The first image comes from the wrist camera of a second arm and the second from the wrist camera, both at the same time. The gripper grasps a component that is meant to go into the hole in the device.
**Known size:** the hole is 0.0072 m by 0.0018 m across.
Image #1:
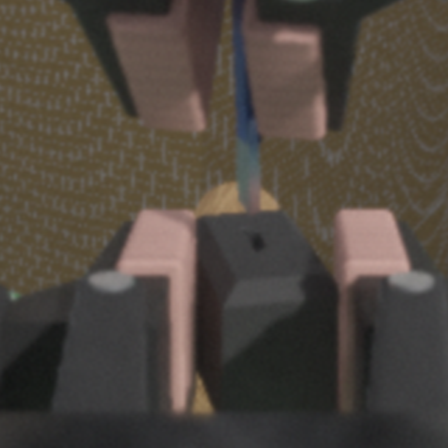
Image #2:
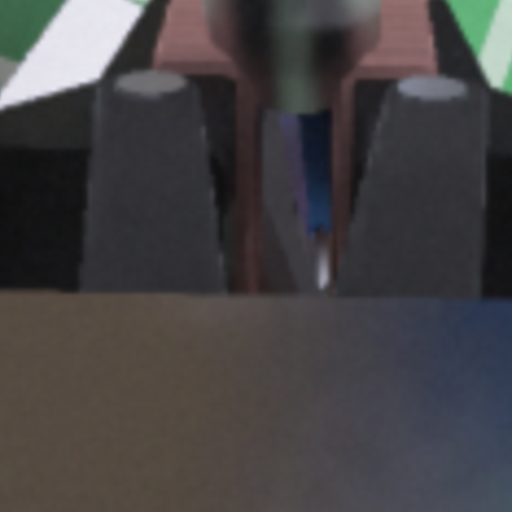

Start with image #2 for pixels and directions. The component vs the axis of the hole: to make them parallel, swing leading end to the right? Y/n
No
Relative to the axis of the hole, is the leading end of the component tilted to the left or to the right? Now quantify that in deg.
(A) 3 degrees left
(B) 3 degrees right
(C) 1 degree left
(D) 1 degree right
B
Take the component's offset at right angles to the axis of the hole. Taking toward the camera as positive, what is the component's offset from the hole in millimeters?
11 mm
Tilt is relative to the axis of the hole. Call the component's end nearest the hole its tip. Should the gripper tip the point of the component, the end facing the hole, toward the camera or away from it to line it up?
Away from it
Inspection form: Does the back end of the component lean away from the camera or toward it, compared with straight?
The back end leans 5° away from the camera.
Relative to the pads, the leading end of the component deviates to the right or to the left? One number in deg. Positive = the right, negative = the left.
3
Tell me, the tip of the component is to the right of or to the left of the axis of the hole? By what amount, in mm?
Right, 1 mm
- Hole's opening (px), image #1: (255, 239)
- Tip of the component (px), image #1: (249, 207)
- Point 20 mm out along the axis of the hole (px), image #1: (259, 89)
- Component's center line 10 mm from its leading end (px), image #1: (248, 123)
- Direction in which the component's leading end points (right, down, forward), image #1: [0.00, 0.98, 0.21]
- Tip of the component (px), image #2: (315, 257)
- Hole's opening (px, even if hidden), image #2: (311, 178)
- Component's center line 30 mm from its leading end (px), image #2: (299, 87)
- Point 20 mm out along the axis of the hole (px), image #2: (311, 91)
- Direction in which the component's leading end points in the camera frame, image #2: [0.03, 0.64, 0.77]
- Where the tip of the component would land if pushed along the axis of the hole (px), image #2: (315, 290)
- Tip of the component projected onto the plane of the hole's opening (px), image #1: (247, 277)
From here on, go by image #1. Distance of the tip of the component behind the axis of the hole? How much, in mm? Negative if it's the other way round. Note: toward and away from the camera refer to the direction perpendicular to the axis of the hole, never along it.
-11
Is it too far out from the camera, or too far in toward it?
Too far in toward the camera, 11 mm.
